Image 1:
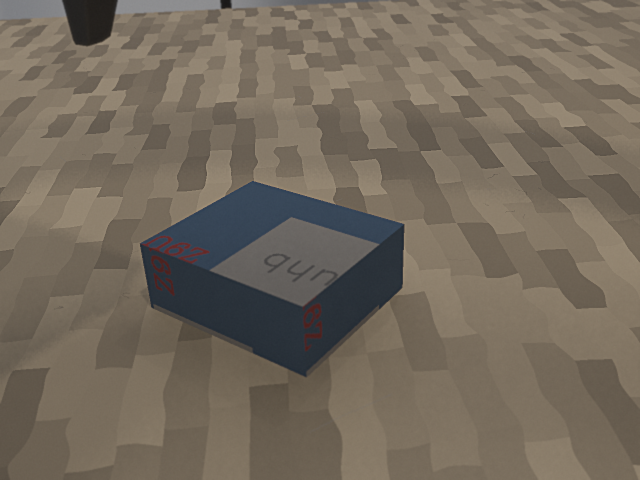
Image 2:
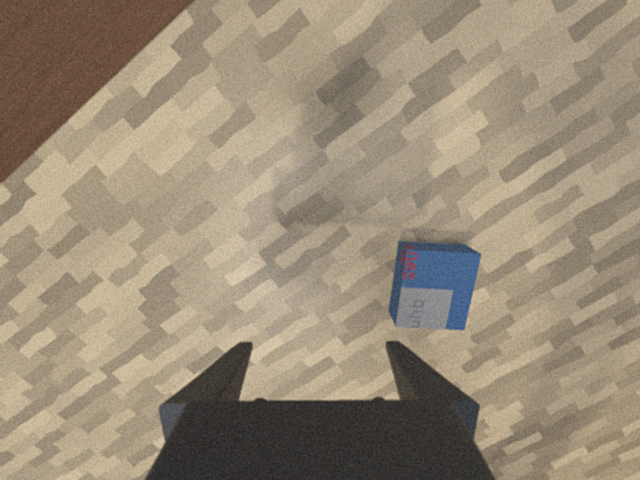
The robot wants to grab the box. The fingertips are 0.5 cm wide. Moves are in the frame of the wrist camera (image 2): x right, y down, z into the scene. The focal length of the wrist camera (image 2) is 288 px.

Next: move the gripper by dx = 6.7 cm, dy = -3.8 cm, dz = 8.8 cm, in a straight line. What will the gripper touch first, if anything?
The box
